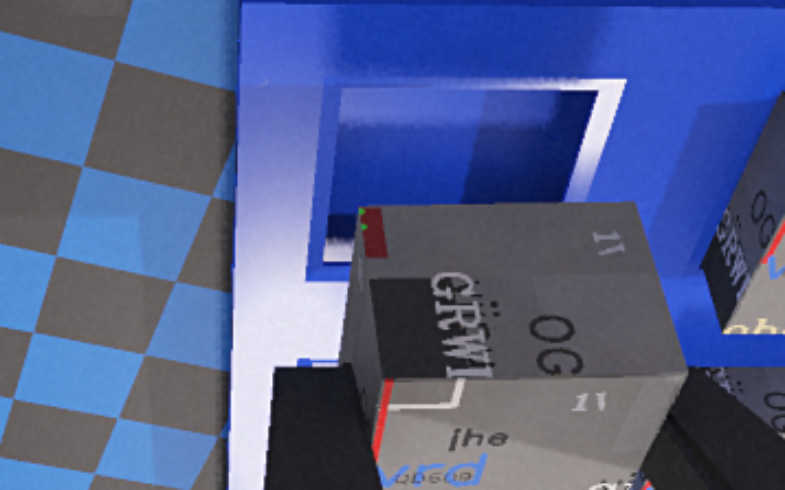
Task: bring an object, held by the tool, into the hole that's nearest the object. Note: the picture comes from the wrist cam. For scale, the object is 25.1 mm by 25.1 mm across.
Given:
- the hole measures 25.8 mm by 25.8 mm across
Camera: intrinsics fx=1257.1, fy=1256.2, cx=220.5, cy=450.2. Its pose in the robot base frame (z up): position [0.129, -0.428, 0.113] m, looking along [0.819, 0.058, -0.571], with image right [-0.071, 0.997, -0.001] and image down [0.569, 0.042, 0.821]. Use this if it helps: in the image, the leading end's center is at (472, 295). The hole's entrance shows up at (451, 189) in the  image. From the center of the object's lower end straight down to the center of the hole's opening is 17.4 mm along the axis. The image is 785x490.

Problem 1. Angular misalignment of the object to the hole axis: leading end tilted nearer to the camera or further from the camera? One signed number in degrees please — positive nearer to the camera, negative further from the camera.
1
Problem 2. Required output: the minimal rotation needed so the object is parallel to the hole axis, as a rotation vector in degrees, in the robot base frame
[2, 0, 0]
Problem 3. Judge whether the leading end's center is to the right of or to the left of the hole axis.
right
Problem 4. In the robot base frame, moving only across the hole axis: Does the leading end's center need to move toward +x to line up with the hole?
yes
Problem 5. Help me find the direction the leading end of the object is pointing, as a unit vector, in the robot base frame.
[0.00, -0.04, -1.00]
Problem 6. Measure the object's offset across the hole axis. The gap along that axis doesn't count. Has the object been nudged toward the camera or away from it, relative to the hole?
Toward it
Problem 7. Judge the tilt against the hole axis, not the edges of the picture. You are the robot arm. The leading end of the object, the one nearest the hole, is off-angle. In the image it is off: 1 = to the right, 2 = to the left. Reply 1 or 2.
2
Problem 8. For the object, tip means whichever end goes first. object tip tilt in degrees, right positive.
-2
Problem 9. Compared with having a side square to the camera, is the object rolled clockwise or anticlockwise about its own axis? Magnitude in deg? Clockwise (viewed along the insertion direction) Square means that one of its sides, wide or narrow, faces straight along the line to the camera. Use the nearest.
clockwise, 17°
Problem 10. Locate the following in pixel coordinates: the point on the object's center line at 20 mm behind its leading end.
(506, 463)
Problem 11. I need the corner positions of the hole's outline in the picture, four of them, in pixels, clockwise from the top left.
(342, 92), (601, 95), (544, 272), (322, 270)
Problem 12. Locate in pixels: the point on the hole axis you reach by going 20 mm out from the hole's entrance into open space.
(472, 331)
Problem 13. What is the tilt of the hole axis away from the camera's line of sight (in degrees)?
44°
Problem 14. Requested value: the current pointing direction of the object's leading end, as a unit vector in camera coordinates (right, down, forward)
[-0.03, -0.82, 0.57]
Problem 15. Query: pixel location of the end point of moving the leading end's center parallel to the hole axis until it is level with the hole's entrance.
(454, 172)
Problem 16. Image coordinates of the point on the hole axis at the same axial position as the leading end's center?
(469, 312)
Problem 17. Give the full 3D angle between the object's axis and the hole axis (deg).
2°
